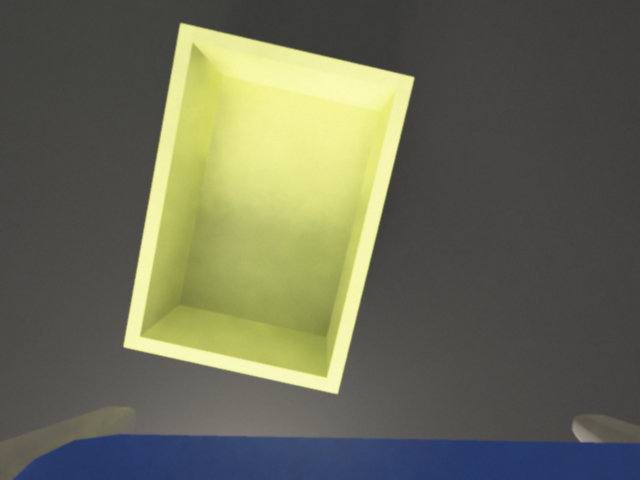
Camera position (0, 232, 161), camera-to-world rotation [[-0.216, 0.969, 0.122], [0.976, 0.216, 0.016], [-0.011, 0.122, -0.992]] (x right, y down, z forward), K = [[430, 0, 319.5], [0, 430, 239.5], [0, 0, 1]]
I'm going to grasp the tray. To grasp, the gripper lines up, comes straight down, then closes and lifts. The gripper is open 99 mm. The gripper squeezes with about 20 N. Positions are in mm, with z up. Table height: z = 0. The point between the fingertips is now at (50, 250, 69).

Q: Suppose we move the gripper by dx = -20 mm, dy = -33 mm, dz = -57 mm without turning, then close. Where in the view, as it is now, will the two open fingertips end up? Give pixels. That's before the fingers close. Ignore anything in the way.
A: (123, 260) and (404, 264)

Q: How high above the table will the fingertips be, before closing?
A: 12 mm

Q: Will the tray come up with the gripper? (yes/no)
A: yes

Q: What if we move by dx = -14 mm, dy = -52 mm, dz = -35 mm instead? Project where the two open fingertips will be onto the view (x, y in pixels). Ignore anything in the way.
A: (25, 277) and (352, 282)
